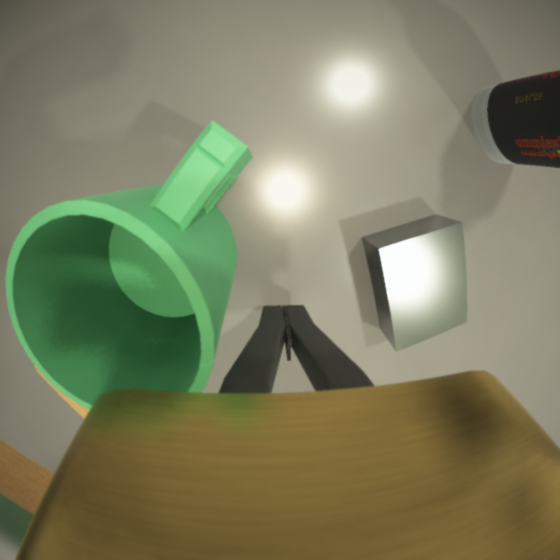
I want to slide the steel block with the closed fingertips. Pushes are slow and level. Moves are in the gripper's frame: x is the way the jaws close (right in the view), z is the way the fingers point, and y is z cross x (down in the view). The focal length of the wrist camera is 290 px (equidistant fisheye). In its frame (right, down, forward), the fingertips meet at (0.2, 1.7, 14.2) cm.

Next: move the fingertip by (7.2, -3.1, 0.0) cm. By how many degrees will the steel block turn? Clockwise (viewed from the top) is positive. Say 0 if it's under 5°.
46
